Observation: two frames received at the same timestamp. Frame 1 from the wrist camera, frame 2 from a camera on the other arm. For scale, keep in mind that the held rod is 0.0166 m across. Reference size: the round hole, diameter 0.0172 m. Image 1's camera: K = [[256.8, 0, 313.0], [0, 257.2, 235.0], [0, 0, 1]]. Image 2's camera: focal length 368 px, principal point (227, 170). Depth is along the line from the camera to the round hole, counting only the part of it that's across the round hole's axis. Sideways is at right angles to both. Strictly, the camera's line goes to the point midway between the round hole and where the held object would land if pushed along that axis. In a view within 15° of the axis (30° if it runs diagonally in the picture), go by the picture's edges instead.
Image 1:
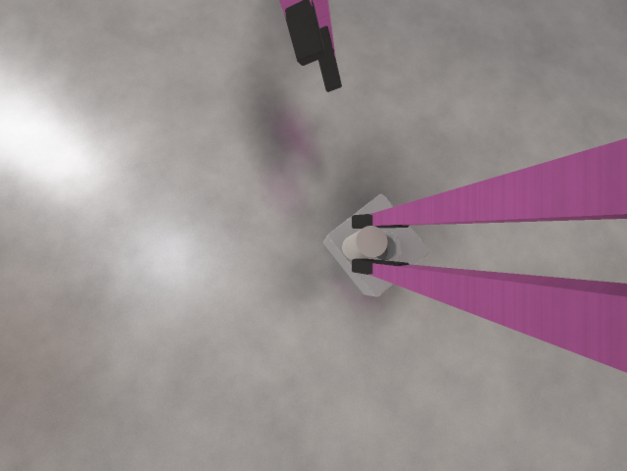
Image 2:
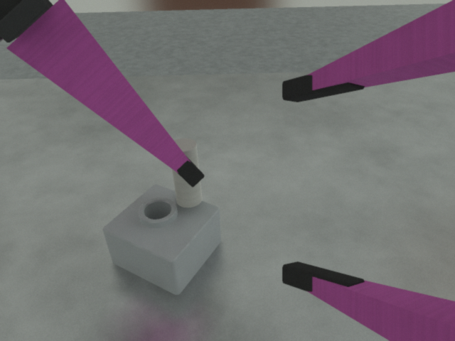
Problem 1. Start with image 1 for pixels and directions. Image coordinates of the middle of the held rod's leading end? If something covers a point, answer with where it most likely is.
(354, 247)
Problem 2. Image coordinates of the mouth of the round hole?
(384, 247)
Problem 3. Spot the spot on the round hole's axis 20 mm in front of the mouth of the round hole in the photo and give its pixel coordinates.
(395, 243)
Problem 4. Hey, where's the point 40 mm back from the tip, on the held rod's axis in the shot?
(371, 241)
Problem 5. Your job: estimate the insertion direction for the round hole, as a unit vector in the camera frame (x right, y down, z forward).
[-0.07, 0.18, 0.98]
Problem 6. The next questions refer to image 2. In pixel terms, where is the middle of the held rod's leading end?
(189, 199)
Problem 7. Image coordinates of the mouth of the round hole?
(157, 209)
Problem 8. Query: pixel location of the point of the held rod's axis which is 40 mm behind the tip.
(182, 145)
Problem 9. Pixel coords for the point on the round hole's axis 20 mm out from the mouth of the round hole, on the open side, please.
(153, 184)
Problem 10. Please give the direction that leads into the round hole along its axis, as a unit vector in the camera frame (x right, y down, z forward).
[0.02, 0.81, 0.58]
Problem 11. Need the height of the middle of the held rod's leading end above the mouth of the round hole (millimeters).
1 mm
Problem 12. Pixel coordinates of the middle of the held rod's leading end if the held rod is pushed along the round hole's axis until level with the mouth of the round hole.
(189, 200)
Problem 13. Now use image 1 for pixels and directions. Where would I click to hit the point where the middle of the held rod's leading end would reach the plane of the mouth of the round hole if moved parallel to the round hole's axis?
(353, 247)
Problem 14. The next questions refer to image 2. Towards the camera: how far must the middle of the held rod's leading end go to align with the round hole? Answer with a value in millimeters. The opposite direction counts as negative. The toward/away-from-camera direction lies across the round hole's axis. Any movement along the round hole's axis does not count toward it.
4
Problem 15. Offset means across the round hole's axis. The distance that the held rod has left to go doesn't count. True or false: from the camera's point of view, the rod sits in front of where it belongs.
False
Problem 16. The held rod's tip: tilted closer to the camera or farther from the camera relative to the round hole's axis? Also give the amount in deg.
Closer, 3°
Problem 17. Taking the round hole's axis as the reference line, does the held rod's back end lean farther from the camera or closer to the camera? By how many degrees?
Farther, 3°
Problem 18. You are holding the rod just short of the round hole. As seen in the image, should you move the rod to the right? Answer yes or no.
No
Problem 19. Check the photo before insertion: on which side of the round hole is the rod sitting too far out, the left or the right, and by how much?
The right, 21 mm
